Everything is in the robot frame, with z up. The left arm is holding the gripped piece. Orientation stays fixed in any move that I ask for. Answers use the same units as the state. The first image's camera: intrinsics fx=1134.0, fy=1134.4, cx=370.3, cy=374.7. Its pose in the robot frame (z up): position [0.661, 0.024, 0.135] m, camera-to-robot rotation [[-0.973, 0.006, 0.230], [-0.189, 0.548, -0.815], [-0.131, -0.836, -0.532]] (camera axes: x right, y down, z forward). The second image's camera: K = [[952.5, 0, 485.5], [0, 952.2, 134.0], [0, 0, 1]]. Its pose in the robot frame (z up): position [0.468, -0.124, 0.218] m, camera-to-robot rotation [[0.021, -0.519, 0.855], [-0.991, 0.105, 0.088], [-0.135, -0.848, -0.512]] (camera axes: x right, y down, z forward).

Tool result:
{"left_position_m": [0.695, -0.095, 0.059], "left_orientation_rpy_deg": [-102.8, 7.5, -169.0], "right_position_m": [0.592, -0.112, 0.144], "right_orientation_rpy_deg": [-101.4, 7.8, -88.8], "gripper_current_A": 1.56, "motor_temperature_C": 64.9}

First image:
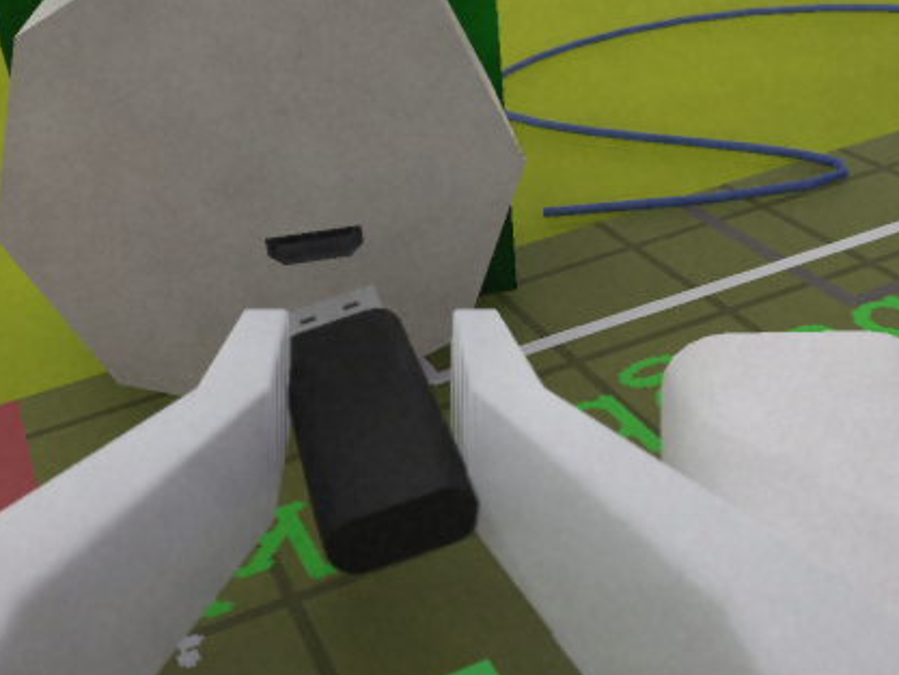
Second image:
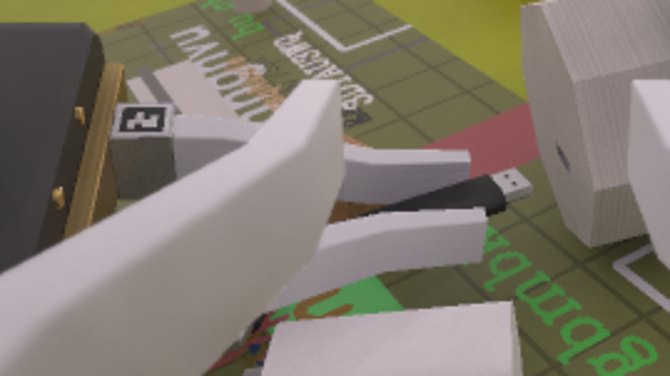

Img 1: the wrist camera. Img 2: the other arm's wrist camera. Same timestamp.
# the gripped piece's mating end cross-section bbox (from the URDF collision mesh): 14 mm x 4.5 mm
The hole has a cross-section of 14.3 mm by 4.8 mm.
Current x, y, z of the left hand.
[0.695, -0.095, 0.059]
